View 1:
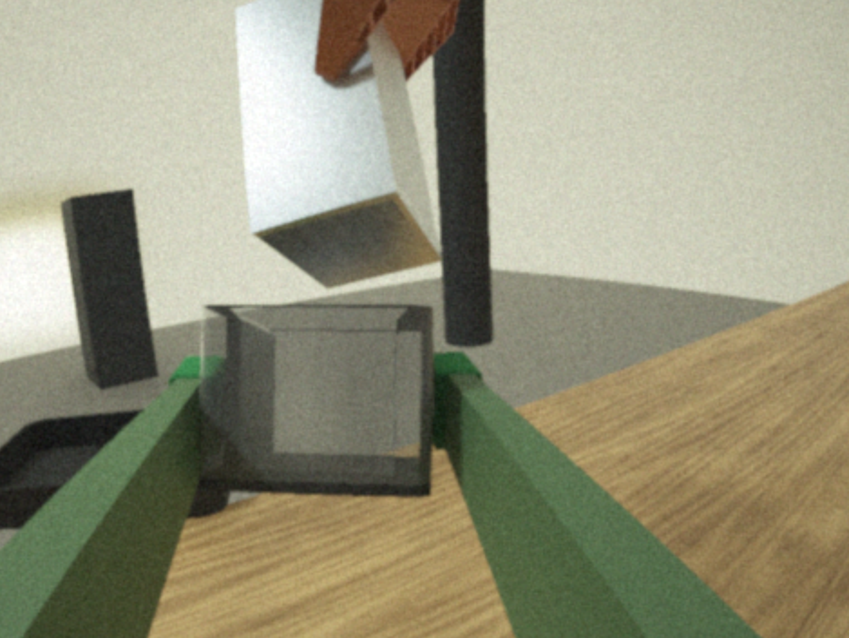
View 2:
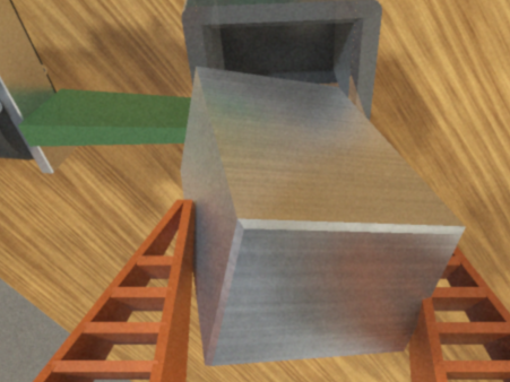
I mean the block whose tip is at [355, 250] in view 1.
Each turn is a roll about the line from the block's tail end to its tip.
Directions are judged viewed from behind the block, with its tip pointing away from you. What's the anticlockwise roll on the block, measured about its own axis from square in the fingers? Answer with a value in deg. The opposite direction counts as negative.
-14

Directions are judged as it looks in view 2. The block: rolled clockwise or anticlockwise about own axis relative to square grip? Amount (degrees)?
Clockwise, 14°

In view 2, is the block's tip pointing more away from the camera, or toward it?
Away

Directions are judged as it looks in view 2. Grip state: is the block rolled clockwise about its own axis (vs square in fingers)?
Yes

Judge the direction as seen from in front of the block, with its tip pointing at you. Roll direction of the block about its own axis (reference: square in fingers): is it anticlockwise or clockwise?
Anticlockwise
